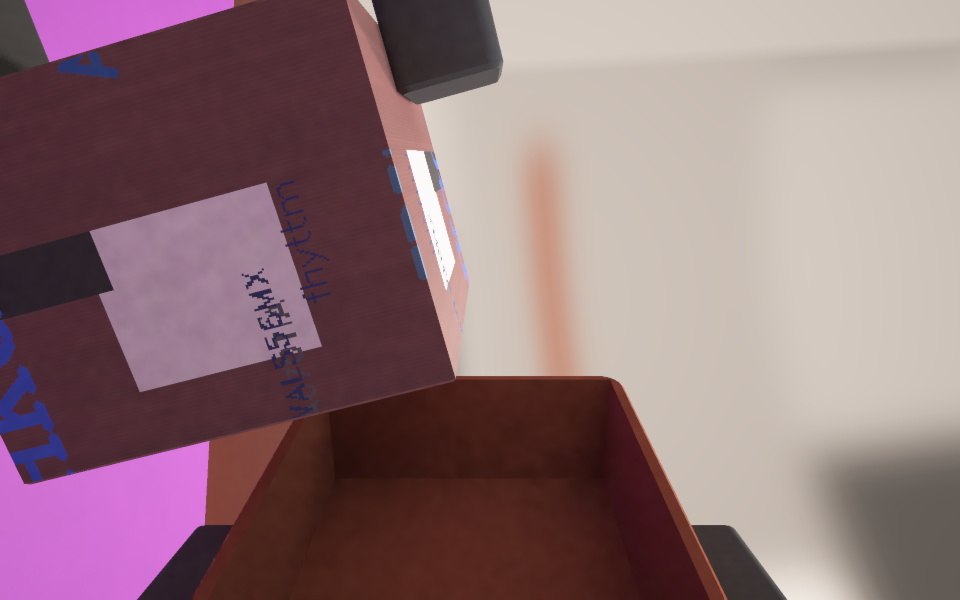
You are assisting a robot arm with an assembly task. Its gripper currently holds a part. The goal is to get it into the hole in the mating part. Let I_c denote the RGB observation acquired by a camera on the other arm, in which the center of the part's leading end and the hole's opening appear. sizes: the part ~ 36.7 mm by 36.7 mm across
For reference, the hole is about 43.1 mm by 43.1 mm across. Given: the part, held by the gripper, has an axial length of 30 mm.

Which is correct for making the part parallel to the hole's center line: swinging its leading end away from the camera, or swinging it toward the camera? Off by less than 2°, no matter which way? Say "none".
Away
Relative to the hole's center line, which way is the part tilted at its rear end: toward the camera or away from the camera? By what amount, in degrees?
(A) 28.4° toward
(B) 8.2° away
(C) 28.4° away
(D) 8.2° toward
B
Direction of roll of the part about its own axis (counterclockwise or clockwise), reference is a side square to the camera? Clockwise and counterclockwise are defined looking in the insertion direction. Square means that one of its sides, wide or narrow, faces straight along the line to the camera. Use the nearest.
Clockwise
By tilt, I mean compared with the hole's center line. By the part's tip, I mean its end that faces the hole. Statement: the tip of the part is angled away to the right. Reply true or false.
true
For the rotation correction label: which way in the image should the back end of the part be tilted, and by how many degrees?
Right, 13.5°
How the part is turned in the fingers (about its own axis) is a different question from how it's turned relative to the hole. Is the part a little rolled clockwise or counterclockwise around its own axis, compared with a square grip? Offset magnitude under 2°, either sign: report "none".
none
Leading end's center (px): x=303, y=359
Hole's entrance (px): x=464, y=462
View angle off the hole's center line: 55.8°
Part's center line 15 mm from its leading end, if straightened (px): x=289, y=225
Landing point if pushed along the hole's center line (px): x=314, y=464
